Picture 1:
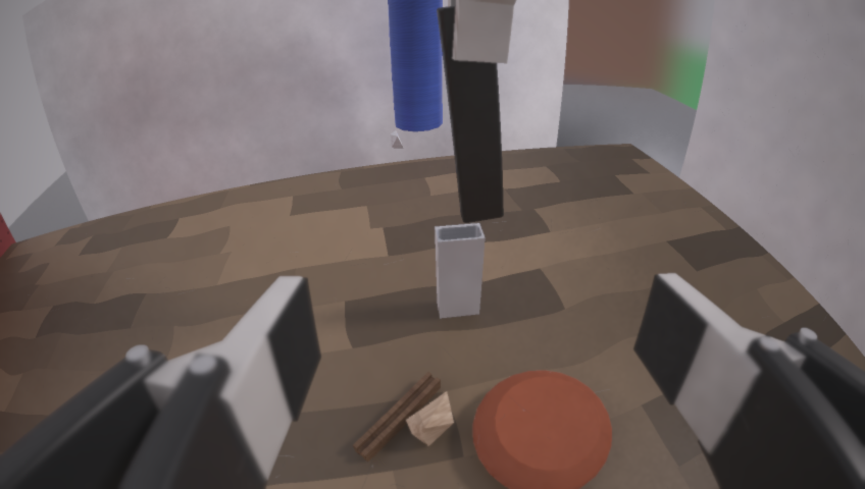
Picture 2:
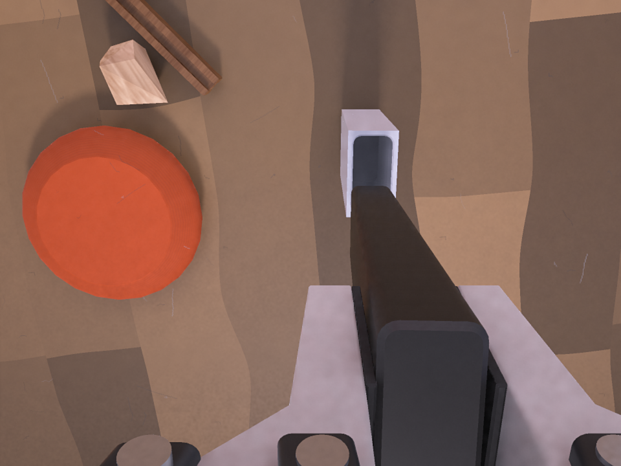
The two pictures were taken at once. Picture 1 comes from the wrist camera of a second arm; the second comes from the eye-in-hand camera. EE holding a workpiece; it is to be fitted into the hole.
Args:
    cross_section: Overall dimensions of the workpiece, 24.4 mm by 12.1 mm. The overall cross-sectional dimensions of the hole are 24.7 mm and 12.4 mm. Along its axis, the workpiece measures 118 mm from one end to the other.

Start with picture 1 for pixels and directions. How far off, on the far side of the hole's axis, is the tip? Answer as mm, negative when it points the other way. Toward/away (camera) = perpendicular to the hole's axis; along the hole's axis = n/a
+2
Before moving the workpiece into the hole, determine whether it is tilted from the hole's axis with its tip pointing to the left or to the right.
Right
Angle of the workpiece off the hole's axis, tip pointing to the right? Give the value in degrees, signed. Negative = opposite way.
+5
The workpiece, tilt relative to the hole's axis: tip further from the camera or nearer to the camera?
Further
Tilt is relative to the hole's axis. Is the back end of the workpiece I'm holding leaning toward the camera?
Yes.
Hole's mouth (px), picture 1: [459, 232]
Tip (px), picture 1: [482, 215]
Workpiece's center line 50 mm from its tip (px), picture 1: [476, 136]
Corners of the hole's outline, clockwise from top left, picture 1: [437, 228], [477, 224], [481, 236], [440, 240]
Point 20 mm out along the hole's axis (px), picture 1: [459, 203]
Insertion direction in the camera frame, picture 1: [0.03, 0.80, 0.60]
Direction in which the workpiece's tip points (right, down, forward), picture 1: [0.13, 0.77, 0.63]
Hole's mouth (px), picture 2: [372, 174]
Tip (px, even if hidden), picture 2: [370, 224]
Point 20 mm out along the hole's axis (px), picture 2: [377, 189]
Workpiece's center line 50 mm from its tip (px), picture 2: [382, 267]
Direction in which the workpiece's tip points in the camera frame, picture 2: [0.04, -0.20, 0.98]
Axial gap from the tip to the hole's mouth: 12 mm
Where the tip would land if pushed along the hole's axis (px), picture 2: [367, 214]
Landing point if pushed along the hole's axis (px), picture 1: [481, 231]
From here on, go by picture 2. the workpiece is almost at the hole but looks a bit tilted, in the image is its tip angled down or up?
its tip is angled down.
